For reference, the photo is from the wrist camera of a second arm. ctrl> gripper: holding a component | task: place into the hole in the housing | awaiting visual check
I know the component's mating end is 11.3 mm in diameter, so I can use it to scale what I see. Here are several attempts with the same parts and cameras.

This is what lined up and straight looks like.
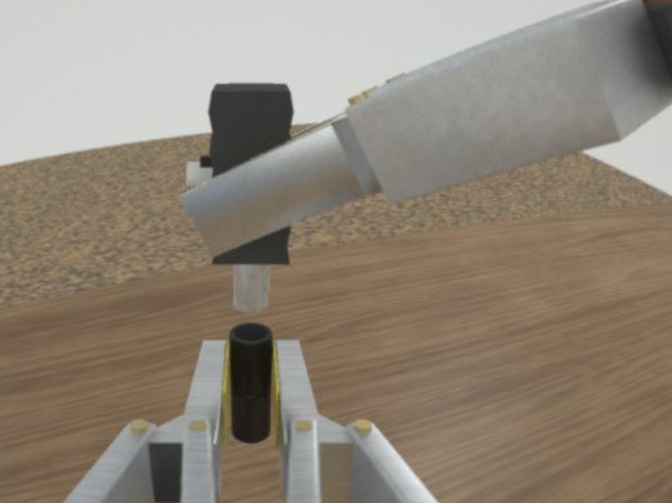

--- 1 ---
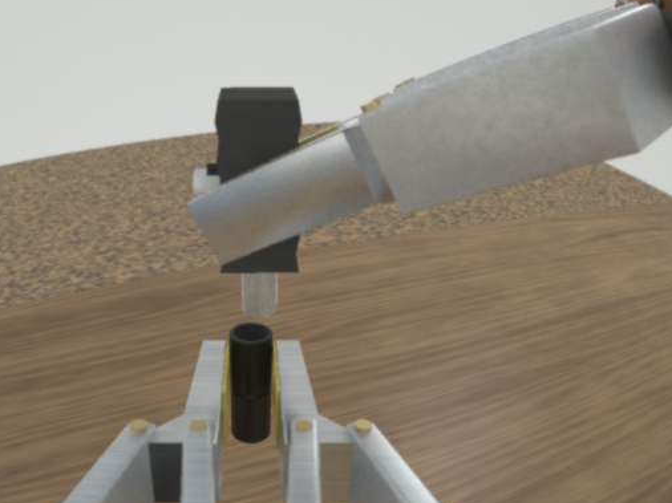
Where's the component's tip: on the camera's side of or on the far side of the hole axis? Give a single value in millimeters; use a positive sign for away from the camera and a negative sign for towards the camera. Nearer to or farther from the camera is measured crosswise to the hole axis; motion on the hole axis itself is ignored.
-1.1

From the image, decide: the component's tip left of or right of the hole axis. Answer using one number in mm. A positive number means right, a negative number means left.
2.9
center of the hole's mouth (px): (251, 332)

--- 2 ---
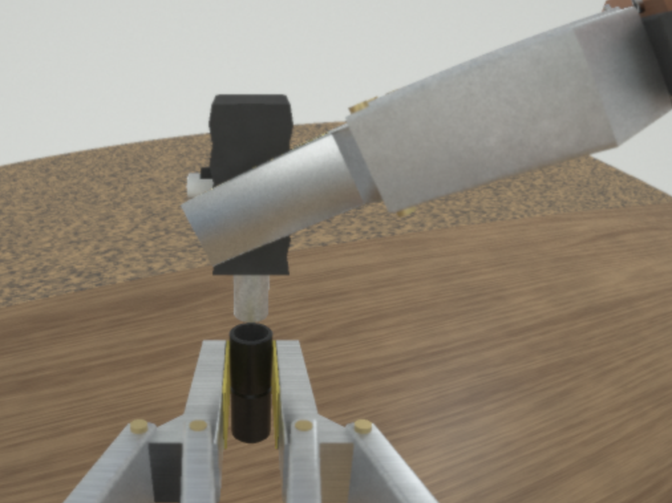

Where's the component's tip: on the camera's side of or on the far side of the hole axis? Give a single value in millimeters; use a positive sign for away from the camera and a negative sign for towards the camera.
0.0

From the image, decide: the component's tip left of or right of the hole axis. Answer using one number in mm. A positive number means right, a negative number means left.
0.0
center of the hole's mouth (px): (251, 332)

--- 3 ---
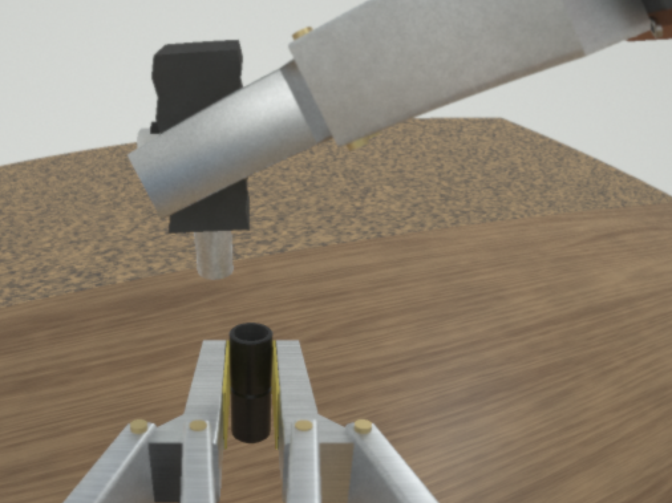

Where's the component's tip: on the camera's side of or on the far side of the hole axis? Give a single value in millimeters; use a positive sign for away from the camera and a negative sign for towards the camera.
-1.2

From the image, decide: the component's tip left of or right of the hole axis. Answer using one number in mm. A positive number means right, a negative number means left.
-11.1
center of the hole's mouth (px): (251, 332)

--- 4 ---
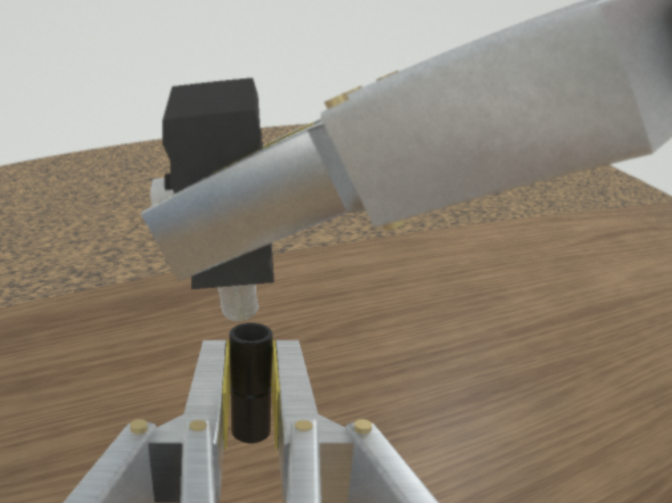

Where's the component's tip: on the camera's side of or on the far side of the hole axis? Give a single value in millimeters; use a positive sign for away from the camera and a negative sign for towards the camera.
-9.0

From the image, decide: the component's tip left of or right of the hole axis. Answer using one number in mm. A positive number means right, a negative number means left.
-3.4
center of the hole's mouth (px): (251, 332)

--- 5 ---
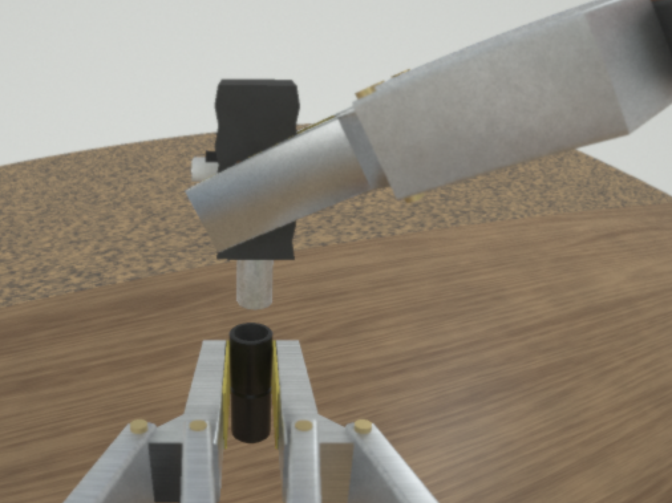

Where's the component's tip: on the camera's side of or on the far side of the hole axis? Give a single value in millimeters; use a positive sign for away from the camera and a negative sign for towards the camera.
-0.9

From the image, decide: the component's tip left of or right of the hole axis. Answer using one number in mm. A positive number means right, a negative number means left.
1.2
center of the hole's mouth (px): (251, 332)

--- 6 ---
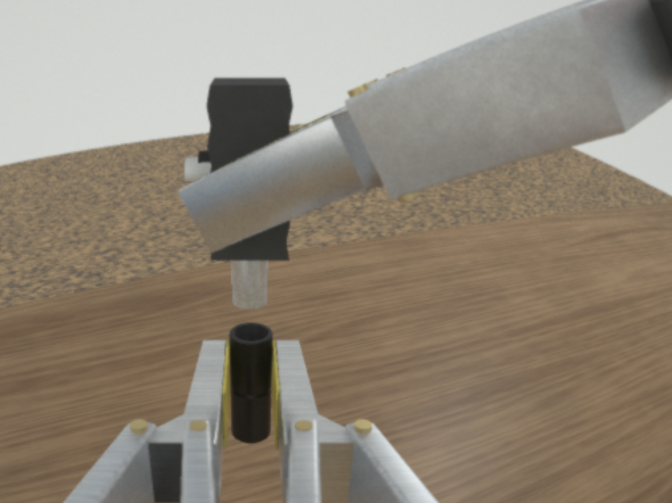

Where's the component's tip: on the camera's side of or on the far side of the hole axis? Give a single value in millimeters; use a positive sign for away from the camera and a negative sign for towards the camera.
-1.5

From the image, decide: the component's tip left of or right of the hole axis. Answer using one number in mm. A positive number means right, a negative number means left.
-0.3
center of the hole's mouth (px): (251, 332)

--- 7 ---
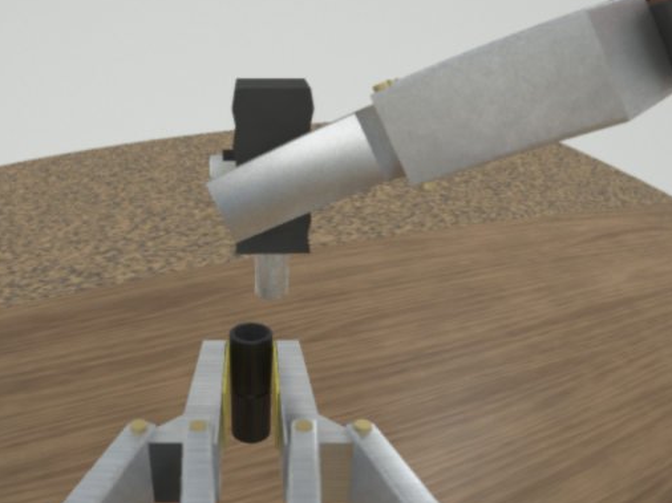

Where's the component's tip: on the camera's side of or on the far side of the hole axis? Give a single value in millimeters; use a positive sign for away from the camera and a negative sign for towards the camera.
8.8

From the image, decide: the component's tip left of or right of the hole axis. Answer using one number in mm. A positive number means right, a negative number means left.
6.8
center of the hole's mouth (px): (251, 332)
